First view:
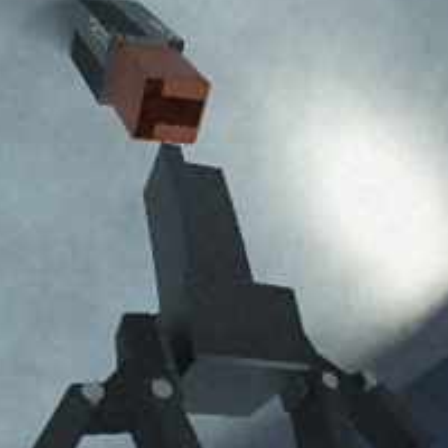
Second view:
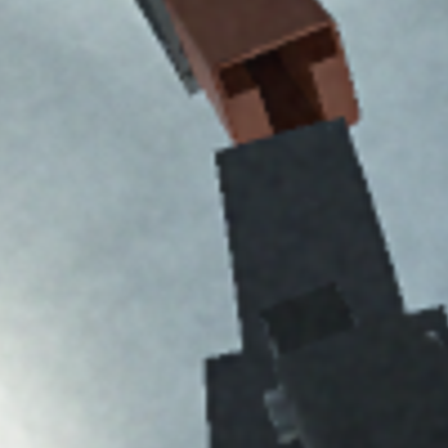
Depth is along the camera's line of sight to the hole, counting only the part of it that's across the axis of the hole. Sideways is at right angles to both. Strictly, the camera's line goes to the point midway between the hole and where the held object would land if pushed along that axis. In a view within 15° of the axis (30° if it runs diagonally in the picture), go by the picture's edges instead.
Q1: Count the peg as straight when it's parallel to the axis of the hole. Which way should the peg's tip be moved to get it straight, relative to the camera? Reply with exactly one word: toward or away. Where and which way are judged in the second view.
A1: toward
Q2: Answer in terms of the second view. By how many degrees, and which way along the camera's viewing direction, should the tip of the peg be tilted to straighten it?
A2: 9.1° toward the camera
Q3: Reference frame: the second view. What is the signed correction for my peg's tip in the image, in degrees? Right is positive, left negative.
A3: -9.1°
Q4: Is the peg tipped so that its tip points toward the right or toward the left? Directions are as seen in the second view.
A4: Its tip points toward the right.
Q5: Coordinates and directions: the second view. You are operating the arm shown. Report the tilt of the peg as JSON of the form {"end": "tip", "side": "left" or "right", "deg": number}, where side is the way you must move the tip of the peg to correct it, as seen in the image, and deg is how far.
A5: {"end": "tip", "side": "left", "deg": 9.1}
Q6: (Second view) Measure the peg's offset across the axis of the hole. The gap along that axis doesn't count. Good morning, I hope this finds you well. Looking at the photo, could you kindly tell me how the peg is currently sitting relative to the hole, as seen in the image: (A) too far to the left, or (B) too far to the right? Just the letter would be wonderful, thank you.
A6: A
